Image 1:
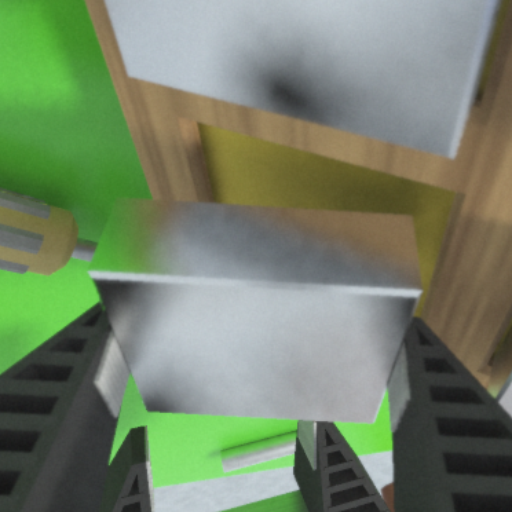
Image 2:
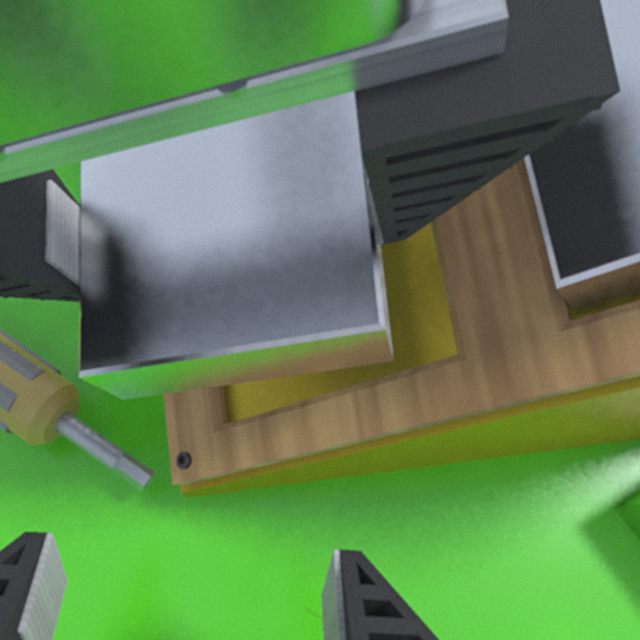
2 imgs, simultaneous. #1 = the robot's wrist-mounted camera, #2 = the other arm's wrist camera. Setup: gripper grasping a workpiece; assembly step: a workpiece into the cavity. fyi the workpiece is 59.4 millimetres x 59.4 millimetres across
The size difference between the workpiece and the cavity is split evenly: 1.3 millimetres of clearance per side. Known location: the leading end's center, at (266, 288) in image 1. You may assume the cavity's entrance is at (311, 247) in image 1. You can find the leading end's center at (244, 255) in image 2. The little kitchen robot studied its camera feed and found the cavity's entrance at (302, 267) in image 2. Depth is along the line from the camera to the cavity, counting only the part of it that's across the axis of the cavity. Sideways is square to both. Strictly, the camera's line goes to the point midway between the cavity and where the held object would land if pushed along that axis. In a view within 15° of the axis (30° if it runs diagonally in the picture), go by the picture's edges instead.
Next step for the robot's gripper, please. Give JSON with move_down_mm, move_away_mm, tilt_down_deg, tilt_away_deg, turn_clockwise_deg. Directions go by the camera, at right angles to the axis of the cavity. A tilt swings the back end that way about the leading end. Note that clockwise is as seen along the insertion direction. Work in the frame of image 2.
{"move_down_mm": -3.6, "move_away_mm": -4.0, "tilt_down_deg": 15, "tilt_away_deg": 14, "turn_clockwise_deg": -3}
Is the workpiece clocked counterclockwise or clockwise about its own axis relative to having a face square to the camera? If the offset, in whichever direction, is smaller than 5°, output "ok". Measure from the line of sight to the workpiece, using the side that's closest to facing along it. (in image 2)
clockwise
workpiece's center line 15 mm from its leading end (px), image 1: (260, 343)
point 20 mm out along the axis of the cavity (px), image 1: (279, 309)
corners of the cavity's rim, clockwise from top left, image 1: (186, 125), (453, 198), (412, 345), (222, 278)
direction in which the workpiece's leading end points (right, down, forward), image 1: [0.03, -0.73, 0.69]
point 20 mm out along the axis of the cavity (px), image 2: (252, 239)
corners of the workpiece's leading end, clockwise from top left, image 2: (125, 170), (361, 111), (389, 358), (128, 396)
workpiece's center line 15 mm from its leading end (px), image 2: (221, 221)
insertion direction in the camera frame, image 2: [0.59, 0.10, 0.80]
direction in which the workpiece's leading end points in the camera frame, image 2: [0.28, 0.20, 0.94]
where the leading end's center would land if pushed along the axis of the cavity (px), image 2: (283, 275)
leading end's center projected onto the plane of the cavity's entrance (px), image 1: (292, 241)
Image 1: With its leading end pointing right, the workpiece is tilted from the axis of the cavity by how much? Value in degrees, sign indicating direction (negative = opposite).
-19
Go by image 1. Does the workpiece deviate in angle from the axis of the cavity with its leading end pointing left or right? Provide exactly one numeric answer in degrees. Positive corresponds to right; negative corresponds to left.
-19
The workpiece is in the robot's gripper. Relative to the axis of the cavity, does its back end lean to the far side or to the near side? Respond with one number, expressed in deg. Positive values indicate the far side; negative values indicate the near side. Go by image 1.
-8
